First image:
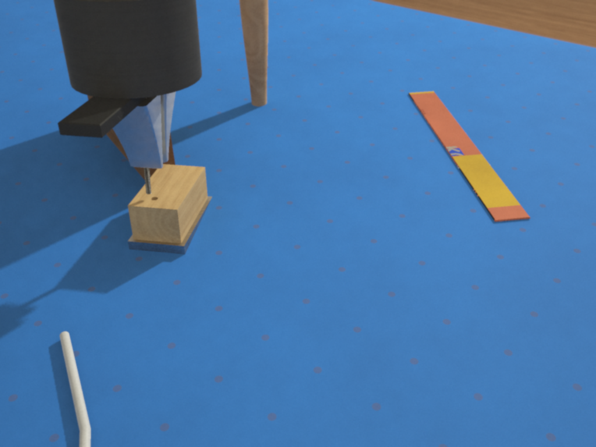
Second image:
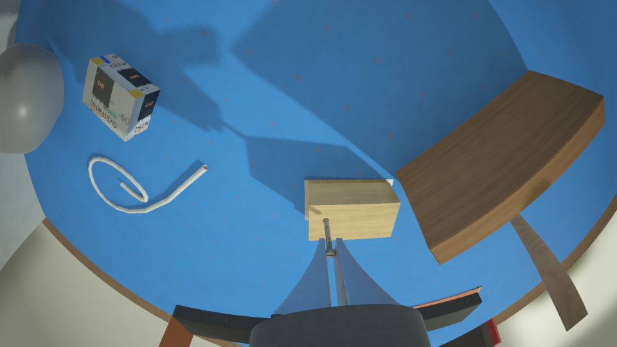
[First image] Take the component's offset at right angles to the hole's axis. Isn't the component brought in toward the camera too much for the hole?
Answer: No
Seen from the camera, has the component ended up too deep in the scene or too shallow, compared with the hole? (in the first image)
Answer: Too deep
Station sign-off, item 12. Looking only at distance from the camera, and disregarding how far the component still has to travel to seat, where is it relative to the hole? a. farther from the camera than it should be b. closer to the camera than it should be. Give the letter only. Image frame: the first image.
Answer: a
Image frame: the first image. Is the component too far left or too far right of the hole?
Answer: left
